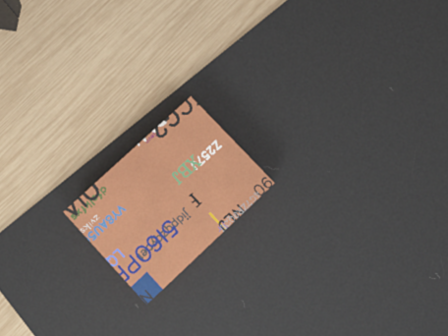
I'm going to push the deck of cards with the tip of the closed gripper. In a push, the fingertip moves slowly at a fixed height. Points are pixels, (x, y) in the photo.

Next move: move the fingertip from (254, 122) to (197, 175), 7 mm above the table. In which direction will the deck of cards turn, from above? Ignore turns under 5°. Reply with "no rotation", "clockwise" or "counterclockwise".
no rotation
